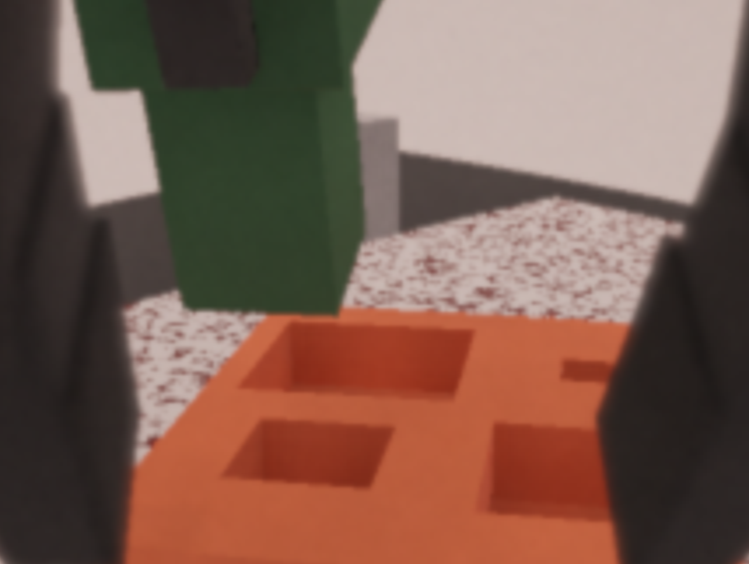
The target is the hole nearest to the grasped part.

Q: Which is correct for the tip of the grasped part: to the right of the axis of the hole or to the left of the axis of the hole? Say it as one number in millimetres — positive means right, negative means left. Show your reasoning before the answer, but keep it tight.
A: Bottom at (277,269), hole at (311,450)
Gap along the axis ≈ 45.4 mm
Pushed straight in, it lands at (285,446)
Its miss has a component of 25.6 px left
Scale that way ≈ 4.06 px/mm
Offset = 25.6 / 4.06 = 6.3 mm
Answer: -6.3
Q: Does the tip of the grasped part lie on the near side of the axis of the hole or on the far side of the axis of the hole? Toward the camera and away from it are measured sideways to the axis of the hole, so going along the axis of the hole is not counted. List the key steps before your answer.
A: Bottom at (277,269), hole at (311,450)
Gap along the axis ≈ 45.4 mm
Pushed straight in, it lands at (285,446)
Its miss has a component of 5.7 px to the far side
Scale that way ≈ 1.69 px/mm
Offset = 5.7 / 1.69 = 3.4 mm
Answer: Far side
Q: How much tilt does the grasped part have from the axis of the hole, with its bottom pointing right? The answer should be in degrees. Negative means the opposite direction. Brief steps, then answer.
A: Bottom at (277,269)
30 mm back along its center line: (262,155)
If it were straight, that would be at (272,142)
The difference has a component of 9.5 px left
At about 4.52 px/mm, that's 9.5 / 4.52 = 2.1 mm
Its top leans asin(2.1 / 30) = 4° that way, so its bottom points right
Answer: 4
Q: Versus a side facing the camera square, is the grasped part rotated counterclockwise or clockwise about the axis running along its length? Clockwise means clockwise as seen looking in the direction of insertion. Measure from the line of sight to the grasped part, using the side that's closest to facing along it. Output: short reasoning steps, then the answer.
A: Across its bottom, its midline runs from (205,266) to (353,272)
Square to the camera, that would run from (201,279) to (353,259)
So it's rolled about 18° clockwise
Answer: Clockwise
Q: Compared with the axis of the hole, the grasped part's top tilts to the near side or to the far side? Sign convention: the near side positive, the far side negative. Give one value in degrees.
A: 18
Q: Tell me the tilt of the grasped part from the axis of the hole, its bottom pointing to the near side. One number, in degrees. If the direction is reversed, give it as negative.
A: -18
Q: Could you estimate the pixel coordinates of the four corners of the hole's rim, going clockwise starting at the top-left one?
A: (260,417), (396,426), (370,489), (219,477)
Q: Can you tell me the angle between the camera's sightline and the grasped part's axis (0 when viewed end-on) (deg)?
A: 57 degrees
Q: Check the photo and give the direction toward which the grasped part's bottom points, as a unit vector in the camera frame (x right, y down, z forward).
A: [0.09, 0.71, 0.70]
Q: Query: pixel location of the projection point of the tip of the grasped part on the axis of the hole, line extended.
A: (305,271)
